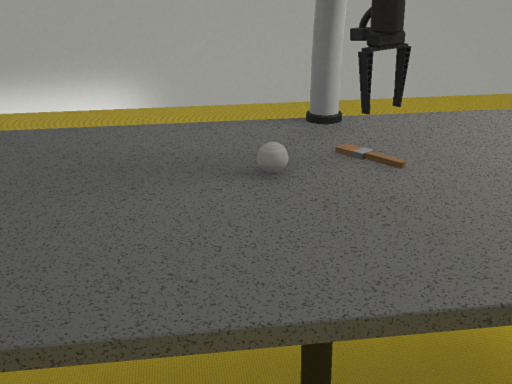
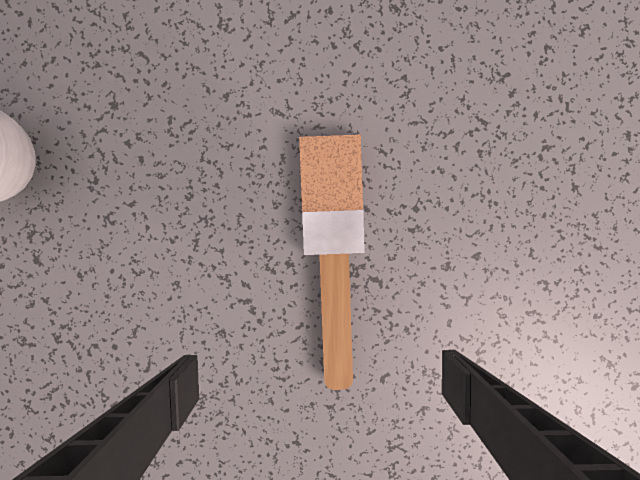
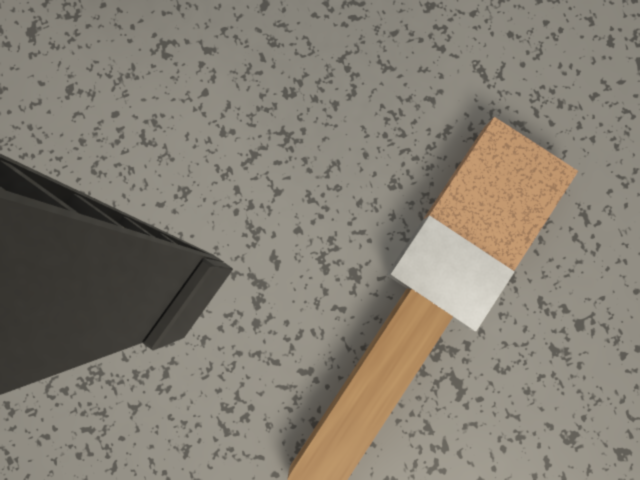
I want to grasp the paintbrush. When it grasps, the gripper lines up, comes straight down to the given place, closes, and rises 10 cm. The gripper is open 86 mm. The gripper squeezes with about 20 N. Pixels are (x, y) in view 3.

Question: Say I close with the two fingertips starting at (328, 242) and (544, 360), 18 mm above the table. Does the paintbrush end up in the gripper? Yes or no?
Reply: No
